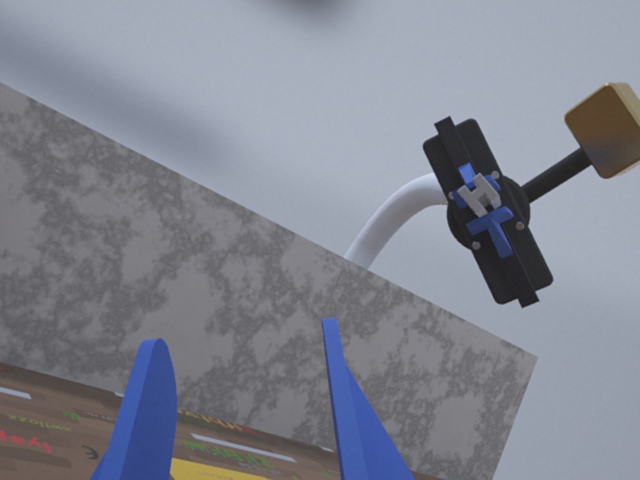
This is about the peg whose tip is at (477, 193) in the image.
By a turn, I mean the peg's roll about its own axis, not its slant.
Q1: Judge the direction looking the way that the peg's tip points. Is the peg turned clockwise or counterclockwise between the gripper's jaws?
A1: clockwise
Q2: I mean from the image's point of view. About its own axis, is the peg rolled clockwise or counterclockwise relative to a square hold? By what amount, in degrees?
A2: counterclockwise, 14°
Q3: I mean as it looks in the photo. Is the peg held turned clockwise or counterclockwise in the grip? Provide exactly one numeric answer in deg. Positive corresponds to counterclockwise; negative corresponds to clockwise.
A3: 14
